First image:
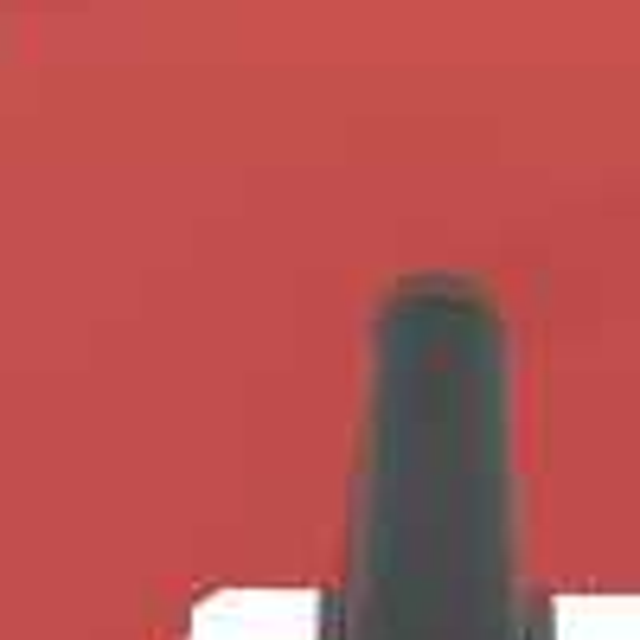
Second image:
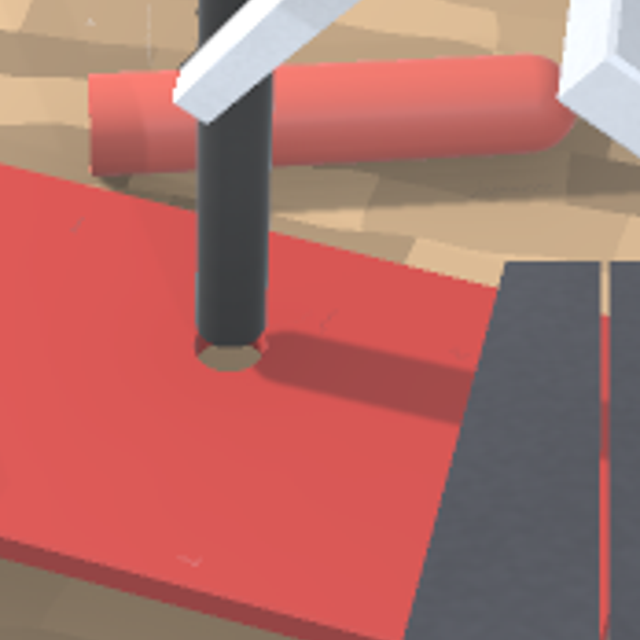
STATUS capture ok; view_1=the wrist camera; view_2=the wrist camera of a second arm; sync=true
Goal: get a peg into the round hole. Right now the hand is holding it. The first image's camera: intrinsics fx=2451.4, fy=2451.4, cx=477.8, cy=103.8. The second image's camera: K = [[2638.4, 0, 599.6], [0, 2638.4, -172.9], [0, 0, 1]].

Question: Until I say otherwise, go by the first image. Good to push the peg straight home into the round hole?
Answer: Yes. It's lined up and straight, so guide it straight in.
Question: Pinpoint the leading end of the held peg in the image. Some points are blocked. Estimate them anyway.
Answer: (440, 354)
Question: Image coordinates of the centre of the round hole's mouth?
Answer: (439, 334)
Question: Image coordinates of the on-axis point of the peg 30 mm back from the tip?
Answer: (436, 581)
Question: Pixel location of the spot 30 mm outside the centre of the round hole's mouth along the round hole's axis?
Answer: (435, 550)
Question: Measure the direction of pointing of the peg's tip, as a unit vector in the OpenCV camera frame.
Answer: [-0.01, -0.26, 0.97]
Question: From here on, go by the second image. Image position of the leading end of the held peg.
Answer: (231, 324)
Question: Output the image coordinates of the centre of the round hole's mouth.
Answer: (230, 344)
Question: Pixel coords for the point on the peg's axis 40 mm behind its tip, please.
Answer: (236, 54)
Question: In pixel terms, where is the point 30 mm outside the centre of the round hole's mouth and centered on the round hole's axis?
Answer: (233, 148)
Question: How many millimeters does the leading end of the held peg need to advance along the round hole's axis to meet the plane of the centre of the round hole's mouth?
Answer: 3.2 mm
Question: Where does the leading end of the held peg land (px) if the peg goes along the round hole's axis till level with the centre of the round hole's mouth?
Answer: (230, 344)
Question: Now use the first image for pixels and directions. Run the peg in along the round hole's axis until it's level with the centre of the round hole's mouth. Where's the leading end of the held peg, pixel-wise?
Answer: (440, 335)
